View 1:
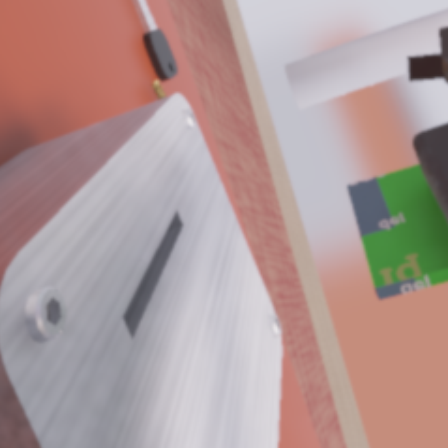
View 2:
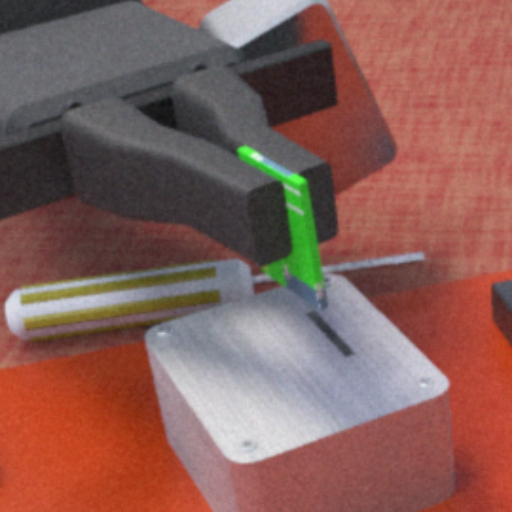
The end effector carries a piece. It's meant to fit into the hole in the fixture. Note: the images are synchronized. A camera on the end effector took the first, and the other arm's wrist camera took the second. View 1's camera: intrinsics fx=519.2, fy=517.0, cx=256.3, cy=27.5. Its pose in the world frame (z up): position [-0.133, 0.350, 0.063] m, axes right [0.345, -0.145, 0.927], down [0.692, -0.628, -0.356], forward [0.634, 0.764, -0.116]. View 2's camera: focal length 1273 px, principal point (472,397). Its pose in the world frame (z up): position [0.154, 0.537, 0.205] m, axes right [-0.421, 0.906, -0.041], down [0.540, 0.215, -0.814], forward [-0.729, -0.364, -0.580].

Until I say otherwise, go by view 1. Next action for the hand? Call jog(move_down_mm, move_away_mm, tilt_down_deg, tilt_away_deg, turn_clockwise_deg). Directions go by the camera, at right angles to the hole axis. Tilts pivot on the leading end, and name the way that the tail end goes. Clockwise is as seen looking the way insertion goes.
jog(-4.7, -19.1, -2, -2, 10)
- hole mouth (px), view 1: (158,263)
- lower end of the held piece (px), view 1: (359,234)
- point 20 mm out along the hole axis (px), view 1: (304,214)
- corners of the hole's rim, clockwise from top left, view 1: (176,209), (183,225), (132,340), (122,317)
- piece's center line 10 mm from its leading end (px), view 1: (423,216)
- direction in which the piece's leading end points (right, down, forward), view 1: [-0.94, 0.31, 0.10]
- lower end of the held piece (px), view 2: (295,289)
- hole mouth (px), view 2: (329,333)
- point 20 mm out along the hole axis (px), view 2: (321,264)
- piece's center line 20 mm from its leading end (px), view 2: (280,213)
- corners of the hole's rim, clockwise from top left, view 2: (305,313), (314,310), (355,353), (345,357)
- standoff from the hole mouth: 24.4 mm
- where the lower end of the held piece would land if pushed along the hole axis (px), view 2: (307,376)
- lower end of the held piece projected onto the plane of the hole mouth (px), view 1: (214,281)
